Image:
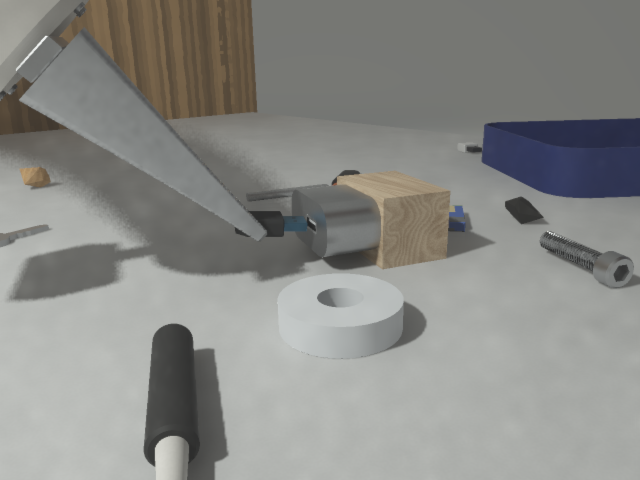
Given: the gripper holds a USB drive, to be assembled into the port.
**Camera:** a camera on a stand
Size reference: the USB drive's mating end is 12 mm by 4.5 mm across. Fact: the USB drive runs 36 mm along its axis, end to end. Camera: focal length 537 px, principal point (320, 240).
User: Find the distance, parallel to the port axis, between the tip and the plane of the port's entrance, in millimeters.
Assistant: 2.8 mm
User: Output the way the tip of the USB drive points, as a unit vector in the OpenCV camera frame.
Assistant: [0.98, -0.01, 0.20]
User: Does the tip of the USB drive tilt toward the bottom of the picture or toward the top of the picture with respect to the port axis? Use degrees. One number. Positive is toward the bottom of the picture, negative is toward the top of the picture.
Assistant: 7
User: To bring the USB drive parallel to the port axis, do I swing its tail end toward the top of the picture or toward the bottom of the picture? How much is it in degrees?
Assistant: 7° down
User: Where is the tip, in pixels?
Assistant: (305, 223)
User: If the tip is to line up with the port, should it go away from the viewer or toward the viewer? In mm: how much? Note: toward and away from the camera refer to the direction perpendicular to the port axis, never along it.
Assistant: 1.4 mm toward
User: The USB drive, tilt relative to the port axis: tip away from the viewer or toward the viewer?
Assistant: Toward
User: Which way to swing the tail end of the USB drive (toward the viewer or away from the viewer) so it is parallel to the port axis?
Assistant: Toward
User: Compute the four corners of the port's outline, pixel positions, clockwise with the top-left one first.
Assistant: (307, 216), (315, 222), (315, 232), (307, 225)
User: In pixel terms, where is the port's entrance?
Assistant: (311, 224)
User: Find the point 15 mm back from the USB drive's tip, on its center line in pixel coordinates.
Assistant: (276, 223)
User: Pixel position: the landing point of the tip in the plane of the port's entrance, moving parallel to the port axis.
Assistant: (310, 223)
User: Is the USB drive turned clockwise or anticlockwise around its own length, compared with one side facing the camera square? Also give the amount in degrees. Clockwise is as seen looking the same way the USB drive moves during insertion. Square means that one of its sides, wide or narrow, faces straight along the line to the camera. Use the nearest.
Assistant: 18° clockwise
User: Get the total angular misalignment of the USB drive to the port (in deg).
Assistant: 11
